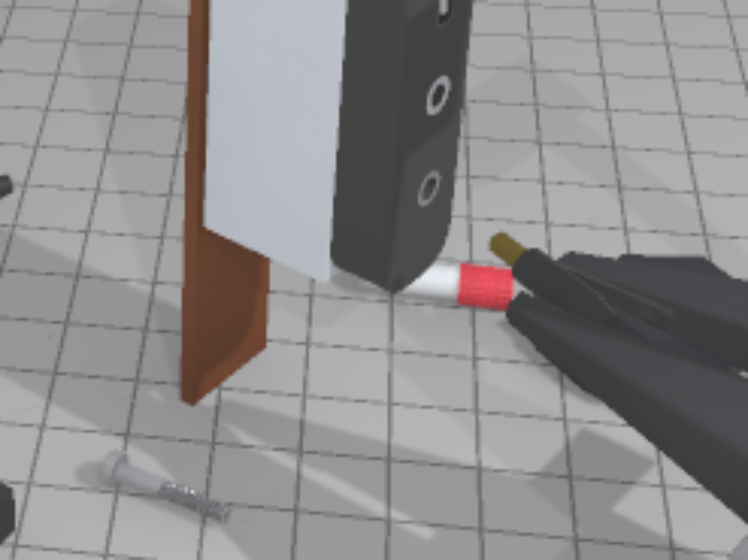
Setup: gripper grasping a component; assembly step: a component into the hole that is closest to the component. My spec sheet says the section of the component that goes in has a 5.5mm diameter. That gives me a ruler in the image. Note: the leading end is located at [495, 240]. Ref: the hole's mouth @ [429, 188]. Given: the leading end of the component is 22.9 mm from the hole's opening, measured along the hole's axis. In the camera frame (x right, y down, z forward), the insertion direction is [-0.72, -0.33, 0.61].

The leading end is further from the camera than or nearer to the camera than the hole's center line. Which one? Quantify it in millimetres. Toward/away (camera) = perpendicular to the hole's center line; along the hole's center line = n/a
Nearer, 6.0 mm
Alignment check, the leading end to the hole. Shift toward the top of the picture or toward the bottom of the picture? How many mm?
Up, 5.1 mm
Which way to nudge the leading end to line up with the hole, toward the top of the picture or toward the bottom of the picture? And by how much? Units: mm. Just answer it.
Up, 5.1 mm
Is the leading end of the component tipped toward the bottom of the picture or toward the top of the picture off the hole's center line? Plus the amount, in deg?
Up, 12°
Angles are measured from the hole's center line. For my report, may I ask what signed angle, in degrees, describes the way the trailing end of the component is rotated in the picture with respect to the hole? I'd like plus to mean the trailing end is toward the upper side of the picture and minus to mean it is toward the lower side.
-12°
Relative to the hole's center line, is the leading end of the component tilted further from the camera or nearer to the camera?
Further
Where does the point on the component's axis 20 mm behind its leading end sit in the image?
[554, 285]
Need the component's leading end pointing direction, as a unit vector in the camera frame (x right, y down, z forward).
[-0.44, -0.44, 0.78]
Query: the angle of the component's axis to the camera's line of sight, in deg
53°
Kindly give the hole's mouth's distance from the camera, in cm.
51.4 cm
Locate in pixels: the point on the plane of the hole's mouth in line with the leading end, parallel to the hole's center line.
[410, 203]
